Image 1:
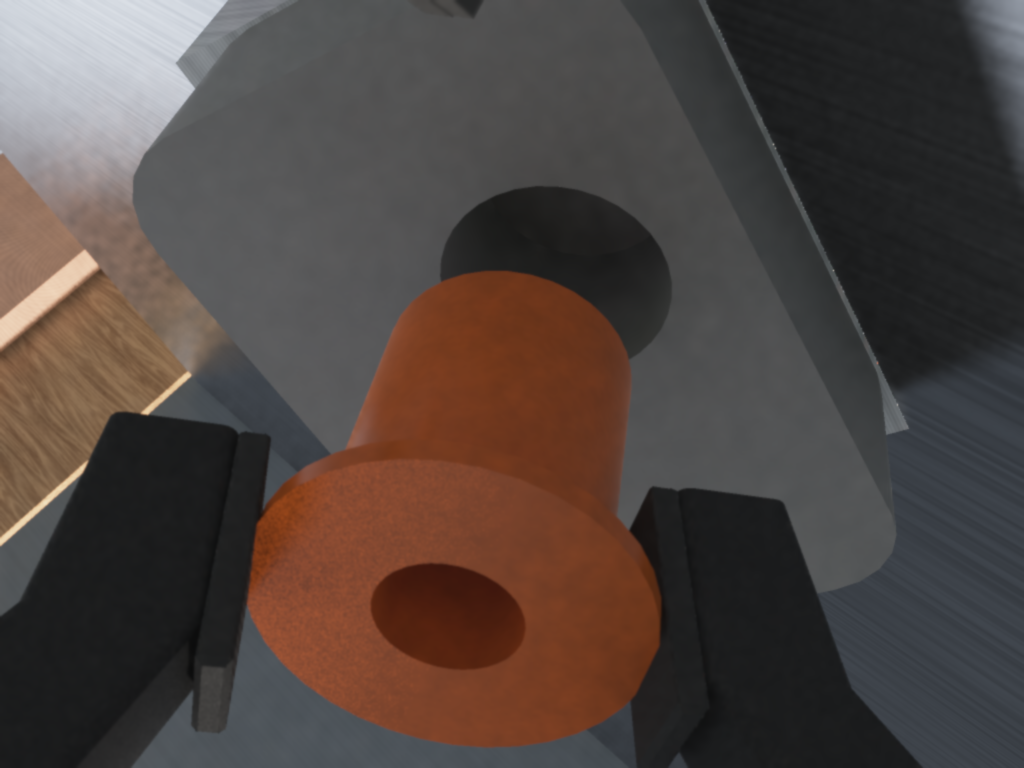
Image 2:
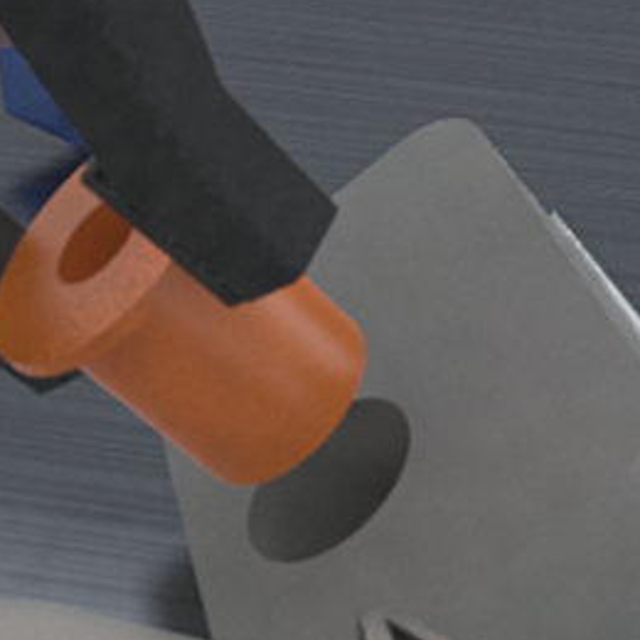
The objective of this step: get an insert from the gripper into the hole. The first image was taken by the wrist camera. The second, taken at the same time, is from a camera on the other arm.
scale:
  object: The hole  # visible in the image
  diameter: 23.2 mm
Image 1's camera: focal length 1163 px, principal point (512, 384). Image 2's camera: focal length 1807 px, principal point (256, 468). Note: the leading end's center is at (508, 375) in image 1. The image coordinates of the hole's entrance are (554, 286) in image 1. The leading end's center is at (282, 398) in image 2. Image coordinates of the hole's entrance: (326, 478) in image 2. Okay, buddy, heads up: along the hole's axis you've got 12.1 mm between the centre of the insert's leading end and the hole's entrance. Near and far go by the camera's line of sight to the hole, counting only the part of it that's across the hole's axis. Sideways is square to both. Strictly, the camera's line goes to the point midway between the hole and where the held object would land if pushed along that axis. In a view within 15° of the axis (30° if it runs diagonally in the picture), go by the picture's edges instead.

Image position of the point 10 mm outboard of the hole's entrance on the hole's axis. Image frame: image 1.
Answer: (539, 351)

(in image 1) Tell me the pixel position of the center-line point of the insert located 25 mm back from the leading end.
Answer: (458, 574)

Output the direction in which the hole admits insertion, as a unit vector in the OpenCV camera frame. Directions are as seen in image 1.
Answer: [0.16, -0.66, 0.74]

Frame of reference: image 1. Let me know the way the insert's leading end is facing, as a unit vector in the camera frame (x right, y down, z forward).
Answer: [0.15, -0.61, 0.78]

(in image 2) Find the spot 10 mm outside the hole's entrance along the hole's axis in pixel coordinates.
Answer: (273, 426)

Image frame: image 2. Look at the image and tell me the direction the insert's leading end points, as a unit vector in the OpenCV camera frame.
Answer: [0.64, 0.53, 0.56]

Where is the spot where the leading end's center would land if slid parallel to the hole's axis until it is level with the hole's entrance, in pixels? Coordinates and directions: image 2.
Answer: (347, 462)

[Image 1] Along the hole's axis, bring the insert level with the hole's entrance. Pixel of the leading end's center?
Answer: (528, 296)

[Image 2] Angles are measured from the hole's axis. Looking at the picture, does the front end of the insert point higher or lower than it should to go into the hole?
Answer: higher

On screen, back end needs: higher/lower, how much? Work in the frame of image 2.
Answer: Higher, 3°

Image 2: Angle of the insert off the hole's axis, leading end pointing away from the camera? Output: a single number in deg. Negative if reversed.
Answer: 2

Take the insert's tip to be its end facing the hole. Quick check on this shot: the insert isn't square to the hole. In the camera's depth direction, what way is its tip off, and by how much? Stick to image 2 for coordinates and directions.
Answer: Away from the camera, 2°

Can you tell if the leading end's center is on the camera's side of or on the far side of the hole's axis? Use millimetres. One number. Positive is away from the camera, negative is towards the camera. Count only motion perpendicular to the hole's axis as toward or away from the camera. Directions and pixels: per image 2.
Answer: -1

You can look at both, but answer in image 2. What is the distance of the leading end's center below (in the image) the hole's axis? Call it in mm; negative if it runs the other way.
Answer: -3

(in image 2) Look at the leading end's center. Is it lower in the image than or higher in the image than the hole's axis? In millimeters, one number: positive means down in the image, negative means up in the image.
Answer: -3

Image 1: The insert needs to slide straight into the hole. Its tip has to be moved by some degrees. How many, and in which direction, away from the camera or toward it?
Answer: 4 degrees, toward the camera.
